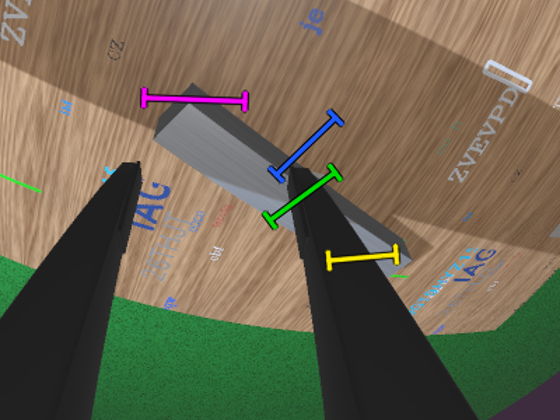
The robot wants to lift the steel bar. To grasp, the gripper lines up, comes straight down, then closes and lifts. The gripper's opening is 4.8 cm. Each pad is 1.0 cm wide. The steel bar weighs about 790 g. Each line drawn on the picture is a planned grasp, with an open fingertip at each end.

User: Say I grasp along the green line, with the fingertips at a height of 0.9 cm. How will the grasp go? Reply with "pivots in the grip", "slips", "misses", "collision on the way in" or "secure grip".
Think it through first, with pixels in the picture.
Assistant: Open fingertips: [269, 220] and [335, 172]
Way in: clear.
The fingers overlap it by 1.2 cm from their tips.
Width at the pads: 2.6 cm
Once gripped, the pads press on it head-on.
Weight: about 790 g
Center of mass: [305, 204], 0.4 cm horizontally from the middle of where it's gripped
The pads can hold that.
Answer: secure grip
